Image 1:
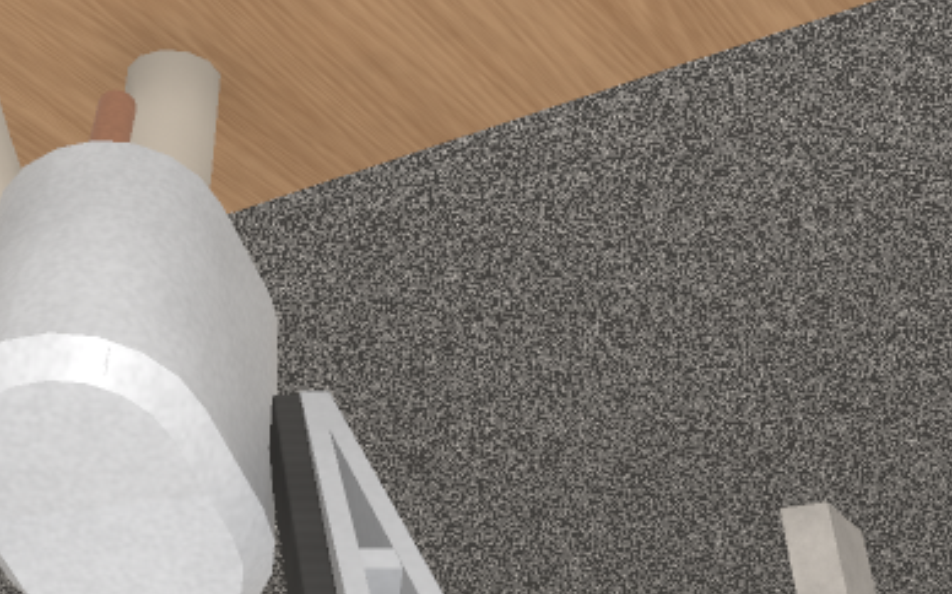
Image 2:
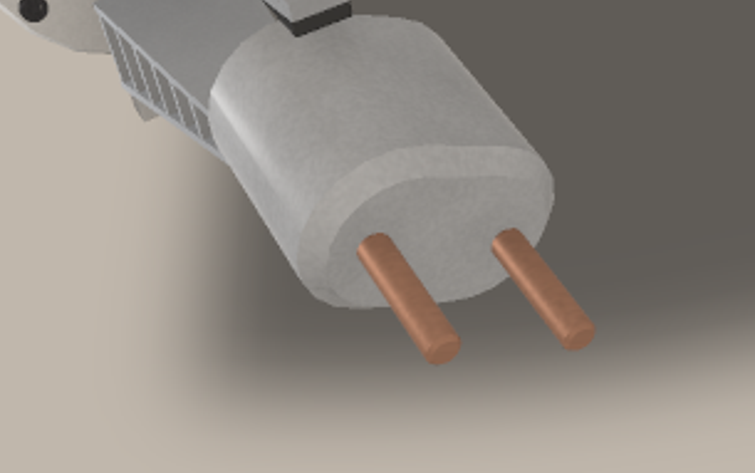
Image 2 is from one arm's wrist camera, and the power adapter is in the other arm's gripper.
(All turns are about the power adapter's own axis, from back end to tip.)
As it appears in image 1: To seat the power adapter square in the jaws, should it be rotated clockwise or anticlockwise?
Clockwise

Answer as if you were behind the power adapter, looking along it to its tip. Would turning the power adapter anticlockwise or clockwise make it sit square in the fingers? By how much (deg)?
27 deg clockwise

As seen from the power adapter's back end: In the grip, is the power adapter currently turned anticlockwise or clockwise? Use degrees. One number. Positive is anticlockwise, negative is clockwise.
+27
